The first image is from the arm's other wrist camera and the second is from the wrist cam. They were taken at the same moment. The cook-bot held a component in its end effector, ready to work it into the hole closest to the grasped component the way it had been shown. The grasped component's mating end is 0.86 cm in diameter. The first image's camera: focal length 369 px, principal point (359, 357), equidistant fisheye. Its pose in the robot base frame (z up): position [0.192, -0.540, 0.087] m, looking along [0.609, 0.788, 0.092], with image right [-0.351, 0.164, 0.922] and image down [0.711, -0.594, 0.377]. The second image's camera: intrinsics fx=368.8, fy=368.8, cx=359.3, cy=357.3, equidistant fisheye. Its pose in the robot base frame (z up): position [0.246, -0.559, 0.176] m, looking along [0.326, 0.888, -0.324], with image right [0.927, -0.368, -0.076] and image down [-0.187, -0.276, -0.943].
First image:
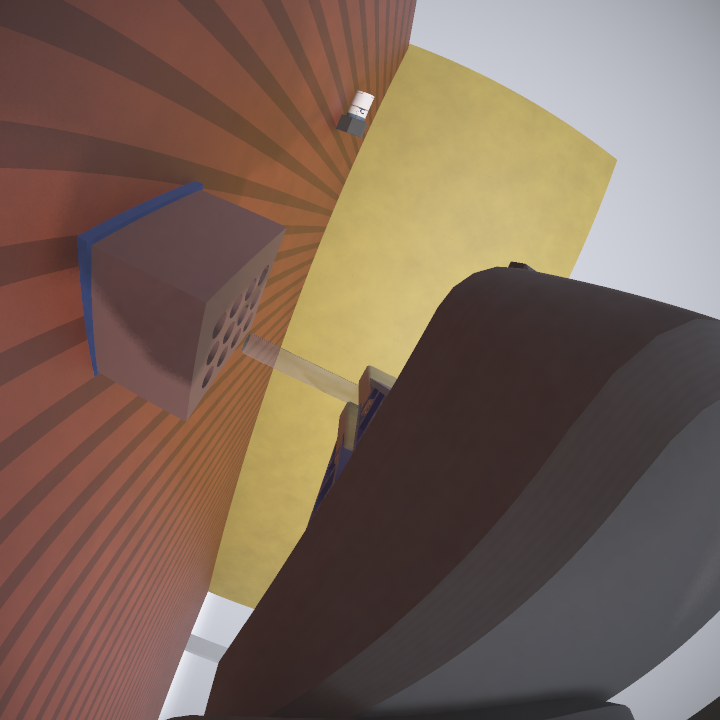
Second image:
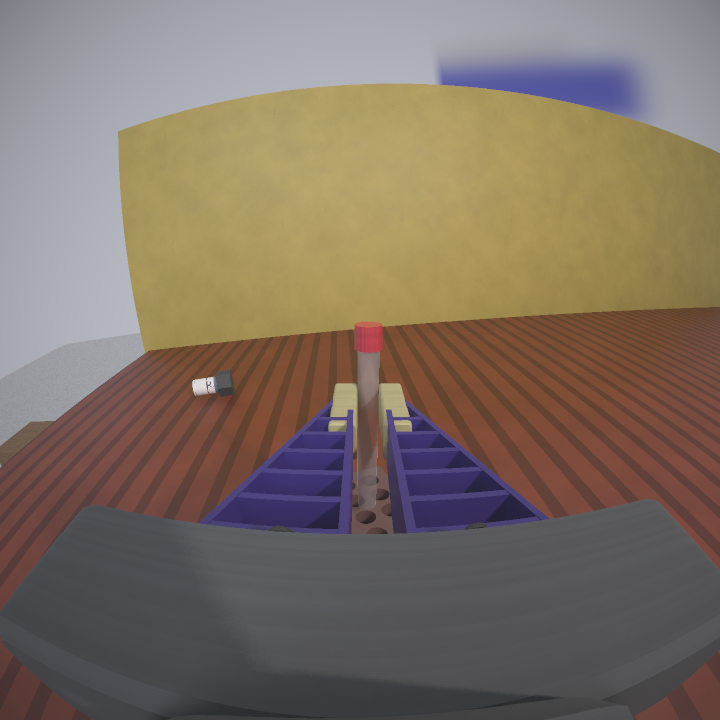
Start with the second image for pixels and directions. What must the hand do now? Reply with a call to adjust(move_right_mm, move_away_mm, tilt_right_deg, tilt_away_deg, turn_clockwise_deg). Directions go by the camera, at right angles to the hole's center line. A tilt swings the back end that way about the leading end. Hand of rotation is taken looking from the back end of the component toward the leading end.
adjust(-0.5, 0.0, 0, 0, 0)
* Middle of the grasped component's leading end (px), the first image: (246, 342)
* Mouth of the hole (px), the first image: (228, 332)
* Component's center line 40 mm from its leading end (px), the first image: (335, 385)
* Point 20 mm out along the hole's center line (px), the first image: (272, 354)
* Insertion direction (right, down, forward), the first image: [-0.89, -0.43, -0.14]
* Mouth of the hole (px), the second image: (365, 516)
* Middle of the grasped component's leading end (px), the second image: (366, 504)
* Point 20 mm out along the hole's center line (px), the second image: (365, 485)
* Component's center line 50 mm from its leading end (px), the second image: (367, 411)
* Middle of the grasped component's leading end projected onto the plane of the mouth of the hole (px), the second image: (366, 516)
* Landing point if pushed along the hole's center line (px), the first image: (228, 333)
